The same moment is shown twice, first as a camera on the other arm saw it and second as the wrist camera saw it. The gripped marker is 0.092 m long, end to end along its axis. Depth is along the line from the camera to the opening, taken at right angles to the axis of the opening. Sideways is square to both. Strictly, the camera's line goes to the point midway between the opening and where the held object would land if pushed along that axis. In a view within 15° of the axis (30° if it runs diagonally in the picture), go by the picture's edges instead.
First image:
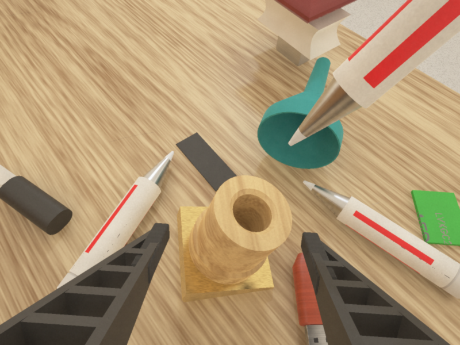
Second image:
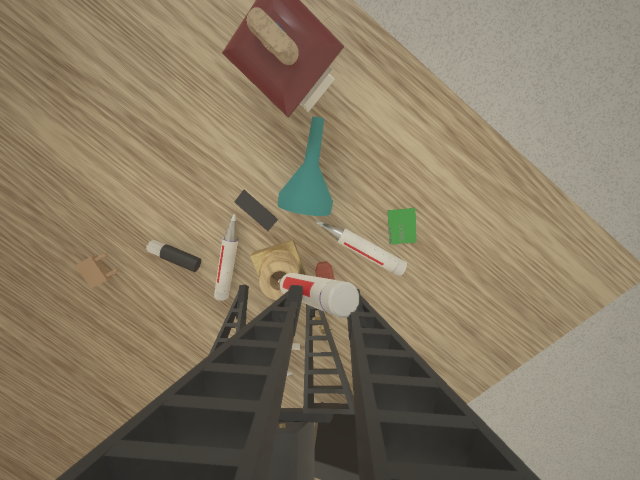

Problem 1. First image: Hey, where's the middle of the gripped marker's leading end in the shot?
x=289, y=144
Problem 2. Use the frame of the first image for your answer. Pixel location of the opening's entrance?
x=254, y=210
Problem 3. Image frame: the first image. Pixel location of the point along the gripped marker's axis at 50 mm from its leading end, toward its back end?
x=426, y=21
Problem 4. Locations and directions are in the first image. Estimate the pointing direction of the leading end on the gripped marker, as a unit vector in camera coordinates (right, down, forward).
[-0.60, 0.58, 0.55]
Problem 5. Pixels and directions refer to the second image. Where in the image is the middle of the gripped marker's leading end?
x=279, y=281
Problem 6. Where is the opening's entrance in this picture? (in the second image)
x=279, y=281
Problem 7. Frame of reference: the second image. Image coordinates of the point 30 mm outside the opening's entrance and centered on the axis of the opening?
x=279, y=295
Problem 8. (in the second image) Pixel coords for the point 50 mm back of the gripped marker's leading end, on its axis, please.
x=306, y=288
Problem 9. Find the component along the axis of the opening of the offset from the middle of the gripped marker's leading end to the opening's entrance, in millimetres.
30.2 mm
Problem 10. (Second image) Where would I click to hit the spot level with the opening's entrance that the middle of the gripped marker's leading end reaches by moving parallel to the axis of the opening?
x=279, y=269
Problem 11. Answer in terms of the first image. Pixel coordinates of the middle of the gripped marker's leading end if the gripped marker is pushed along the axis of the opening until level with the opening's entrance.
x=257, y=188
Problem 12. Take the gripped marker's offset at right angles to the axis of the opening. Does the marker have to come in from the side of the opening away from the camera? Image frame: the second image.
No
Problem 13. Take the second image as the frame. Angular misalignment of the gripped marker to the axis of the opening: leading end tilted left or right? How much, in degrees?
Left, 17 degrees
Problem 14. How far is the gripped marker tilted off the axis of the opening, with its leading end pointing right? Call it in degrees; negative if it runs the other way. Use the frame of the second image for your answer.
-17
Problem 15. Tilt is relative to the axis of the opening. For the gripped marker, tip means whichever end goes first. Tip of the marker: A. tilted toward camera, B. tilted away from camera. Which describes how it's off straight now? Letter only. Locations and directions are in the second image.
B
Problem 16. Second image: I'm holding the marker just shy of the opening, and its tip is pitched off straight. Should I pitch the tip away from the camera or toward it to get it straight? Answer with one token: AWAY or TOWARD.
TOWARD
